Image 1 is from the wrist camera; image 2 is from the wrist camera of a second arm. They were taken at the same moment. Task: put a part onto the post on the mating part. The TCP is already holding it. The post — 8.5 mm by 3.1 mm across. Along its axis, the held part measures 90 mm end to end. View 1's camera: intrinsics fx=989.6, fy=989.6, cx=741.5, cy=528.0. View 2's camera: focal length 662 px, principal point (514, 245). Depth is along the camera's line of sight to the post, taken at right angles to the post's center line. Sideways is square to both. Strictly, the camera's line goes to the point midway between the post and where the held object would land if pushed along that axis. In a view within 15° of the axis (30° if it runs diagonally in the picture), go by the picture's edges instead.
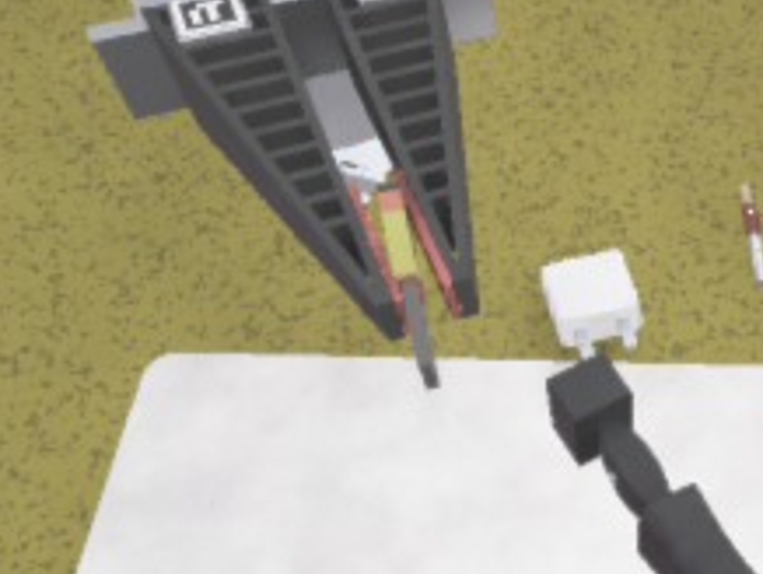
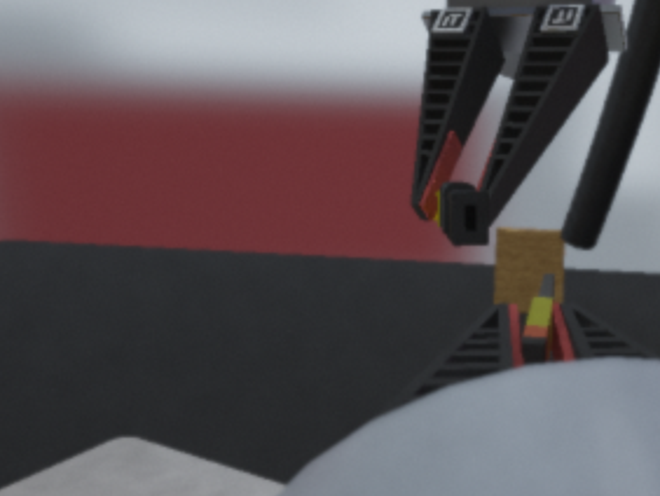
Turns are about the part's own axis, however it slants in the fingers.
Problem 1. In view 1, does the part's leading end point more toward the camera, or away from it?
Away
